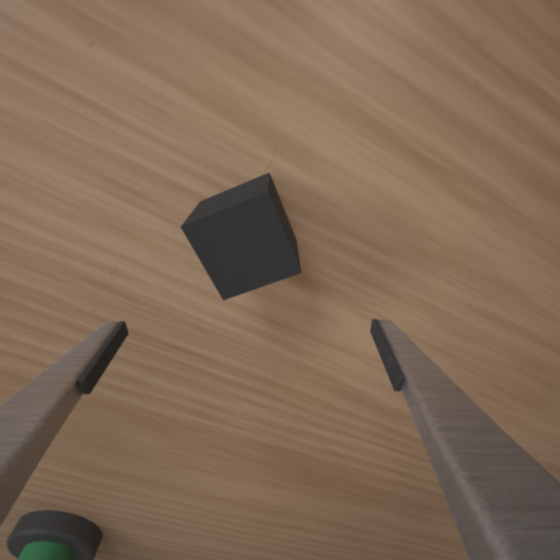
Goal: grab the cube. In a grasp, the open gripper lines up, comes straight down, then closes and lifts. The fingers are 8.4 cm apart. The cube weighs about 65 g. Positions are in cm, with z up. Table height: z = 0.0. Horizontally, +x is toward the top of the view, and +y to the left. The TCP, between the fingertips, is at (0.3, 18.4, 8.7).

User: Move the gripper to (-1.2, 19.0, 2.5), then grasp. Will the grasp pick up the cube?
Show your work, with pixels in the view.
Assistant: Open fingertips: (172, 277) and (327, 276)
Their height above the table: 2.5 cm
Way in: clear.
The fingers overlap it by 1.7 cm from their tips.
They meet a corner or a slope.
That's too steep for friction to hold.
Answer: No

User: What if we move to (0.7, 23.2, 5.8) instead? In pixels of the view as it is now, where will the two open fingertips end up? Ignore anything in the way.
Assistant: (40, 275) and (241, 274)

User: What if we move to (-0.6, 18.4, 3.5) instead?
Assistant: (174, 276) and (341, 275)

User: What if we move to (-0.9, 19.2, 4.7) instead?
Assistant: (151, 293) and (328, 292)

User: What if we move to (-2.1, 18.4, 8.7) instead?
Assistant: (142, 376) and (362, 374)

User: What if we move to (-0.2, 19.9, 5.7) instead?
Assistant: (125, 294) and (318, 292)

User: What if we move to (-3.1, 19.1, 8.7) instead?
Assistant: (131, 394) and (343, 392)

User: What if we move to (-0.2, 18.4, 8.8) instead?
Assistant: (129, 338) and (369, 336)
